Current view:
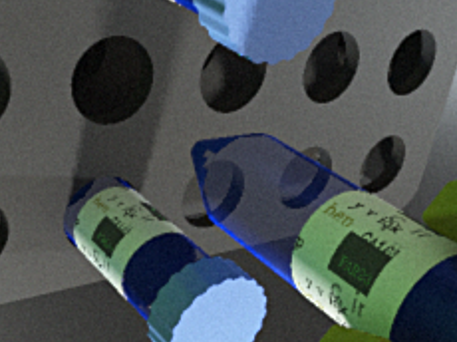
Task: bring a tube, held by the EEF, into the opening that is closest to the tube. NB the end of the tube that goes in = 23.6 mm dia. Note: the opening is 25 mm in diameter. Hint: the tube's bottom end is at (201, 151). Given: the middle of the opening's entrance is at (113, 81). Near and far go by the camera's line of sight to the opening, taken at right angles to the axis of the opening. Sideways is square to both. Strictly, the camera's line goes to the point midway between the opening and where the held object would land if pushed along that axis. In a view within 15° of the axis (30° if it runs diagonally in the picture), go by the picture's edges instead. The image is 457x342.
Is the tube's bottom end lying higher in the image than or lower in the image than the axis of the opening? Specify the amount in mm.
Lower, 1.0 mm

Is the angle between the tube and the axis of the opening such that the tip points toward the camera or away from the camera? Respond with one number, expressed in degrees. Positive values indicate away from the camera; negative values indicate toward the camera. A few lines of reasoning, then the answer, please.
If it were straight, the tube would be seen about 43° from end-on
It's seen about 37° from end-on
Its tail end leans 43 - 37 = 6° toward the camera, so its tip points away from the camera
Final answer: 6

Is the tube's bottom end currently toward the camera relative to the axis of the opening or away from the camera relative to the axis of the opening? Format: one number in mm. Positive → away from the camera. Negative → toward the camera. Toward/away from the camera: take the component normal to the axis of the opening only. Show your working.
Tip at (201, 151), opening at (113, 81)
Gap along the axis ≈ 38.4 mm
Pushed straight in, it lands at (123, 93)
Its miss has a component of 14.8 px away from the camera
Scale that way ≈ 3.09 px/mm
Offset = 14.8 / 3.09 = 4.8 mm
Final answer: 4.8

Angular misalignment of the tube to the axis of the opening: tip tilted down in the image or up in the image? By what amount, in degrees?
Down, 1 degree

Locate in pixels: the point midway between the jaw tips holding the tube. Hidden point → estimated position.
(406, 294)

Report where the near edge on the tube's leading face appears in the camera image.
(193, 145)

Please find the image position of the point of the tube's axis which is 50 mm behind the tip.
(326, 237)

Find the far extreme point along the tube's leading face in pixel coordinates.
(209, 156)

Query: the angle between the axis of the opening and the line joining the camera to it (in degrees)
36 degrees

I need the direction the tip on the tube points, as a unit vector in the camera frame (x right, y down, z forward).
[-0.55, -0.45, 0.70]

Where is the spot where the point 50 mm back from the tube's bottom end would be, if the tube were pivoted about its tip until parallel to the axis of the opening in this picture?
(337, 252)

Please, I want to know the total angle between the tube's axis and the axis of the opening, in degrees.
7 degrees
